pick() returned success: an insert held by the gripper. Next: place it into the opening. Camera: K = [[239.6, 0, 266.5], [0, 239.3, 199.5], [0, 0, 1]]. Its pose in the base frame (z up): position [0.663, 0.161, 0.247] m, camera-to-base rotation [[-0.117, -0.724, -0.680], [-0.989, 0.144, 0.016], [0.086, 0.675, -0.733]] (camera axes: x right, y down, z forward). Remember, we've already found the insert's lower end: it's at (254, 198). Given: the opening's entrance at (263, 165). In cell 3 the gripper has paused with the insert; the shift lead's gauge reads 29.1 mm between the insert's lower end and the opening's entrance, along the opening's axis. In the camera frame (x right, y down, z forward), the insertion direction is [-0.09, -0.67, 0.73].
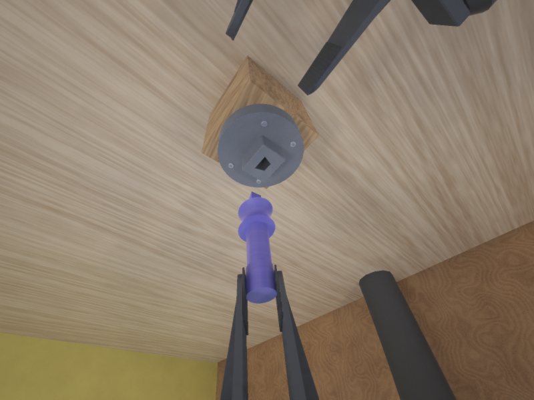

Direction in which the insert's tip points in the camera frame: [-0.09, -0.67, 0.73]
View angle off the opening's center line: 34.5 degrees
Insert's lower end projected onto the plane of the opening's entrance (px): (252, 171)
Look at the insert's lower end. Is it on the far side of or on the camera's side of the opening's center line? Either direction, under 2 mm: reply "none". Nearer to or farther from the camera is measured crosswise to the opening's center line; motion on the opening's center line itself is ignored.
Far side
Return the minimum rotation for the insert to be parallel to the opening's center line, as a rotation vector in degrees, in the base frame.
[0, 0, 0]
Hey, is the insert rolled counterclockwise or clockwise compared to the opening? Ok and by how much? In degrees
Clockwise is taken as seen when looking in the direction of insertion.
22.2 degrees counterclockwise
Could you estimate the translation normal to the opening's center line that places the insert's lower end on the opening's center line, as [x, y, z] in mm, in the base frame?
[3.9, -8.7, 0.0]
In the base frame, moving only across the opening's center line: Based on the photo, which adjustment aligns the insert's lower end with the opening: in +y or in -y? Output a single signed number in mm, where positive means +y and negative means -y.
-9
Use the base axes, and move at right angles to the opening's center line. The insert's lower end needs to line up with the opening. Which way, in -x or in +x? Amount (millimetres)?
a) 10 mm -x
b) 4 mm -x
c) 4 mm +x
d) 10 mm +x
c
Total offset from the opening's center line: 10 mm
